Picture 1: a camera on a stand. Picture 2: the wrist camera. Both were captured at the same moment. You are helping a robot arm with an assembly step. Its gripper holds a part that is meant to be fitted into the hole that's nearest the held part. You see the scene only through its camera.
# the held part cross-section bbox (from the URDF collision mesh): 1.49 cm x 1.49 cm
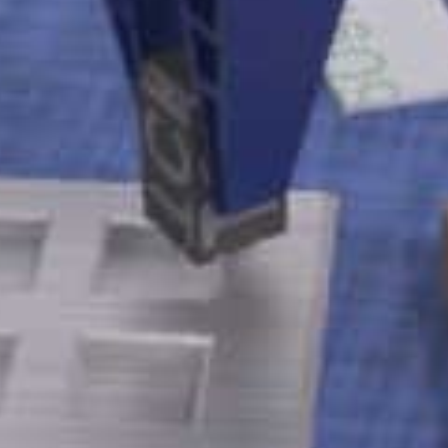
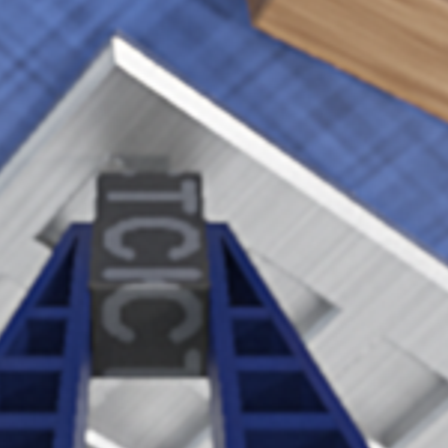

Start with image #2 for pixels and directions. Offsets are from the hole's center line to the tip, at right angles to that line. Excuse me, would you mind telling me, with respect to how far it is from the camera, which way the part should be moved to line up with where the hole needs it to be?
Farther from the camera
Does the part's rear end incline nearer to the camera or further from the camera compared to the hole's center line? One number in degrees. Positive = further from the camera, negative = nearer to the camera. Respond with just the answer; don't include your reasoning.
0
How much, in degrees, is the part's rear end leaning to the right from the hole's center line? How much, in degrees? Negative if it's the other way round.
0
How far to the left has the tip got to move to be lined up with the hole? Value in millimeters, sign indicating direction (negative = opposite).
4
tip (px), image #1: (215, 224)
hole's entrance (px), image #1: (161, 256)
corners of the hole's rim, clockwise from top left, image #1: (111, 218), (227, 223), (214, 296), (94, 290)
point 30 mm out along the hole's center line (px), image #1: (153, 82)
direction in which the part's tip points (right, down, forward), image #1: [0.03, 0.76, 0.65]
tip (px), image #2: (149, 214)
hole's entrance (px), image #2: (120, 229)
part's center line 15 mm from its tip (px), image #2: (149, 278)
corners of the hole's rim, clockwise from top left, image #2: (109, 160), (200, 221), (130, 294), (40, 237)
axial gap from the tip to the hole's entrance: 6 mm
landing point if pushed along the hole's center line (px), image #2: (149, 192)
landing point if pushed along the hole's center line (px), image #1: (216, 256)
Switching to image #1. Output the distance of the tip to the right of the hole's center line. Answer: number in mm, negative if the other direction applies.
8
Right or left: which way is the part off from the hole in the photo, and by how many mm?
Right, 8 mm
